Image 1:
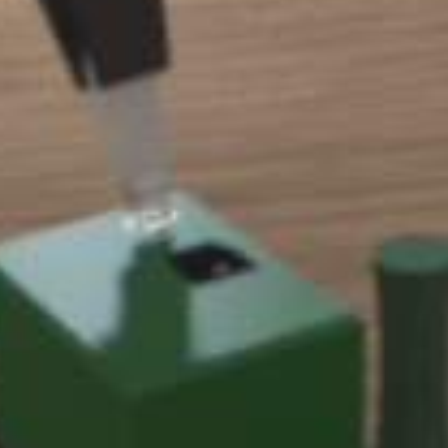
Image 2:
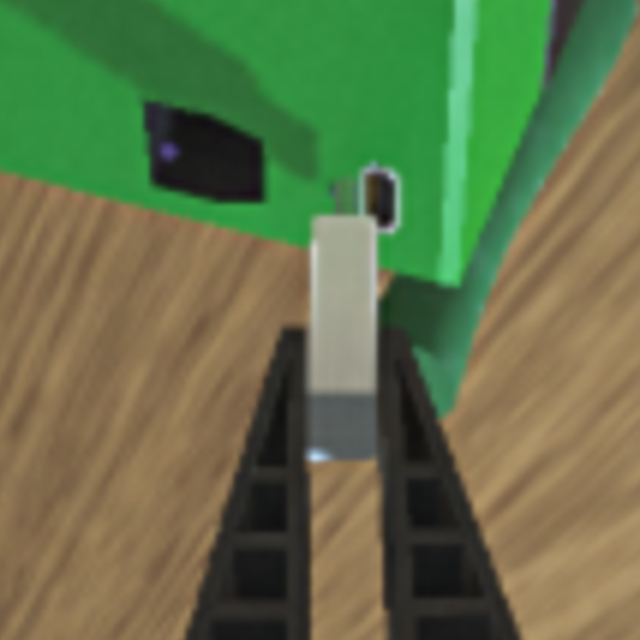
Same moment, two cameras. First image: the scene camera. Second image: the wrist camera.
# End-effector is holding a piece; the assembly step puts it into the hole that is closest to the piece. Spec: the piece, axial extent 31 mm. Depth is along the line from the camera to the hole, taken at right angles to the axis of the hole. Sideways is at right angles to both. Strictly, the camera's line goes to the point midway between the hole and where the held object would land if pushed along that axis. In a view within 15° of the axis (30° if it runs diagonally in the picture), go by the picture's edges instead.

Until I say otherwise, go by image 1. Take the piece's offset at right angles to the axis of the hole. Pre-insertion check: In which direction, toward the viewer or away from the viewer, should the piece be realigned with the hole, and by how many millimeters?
Away from the viewer, 3.0 mm
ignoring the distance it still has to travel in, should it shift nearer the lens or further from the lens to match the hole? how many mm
further from the lens, 3.0 mm
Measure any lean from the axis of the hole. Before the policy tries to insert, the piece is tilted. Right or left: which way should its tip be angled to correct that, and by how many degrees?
Left, 8.9 degrees
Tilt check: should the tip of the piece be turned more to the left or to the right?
left
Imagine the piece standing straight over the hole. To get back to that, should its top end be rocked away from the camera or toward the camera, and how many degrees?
Toward the camera, 16.5 degrees.
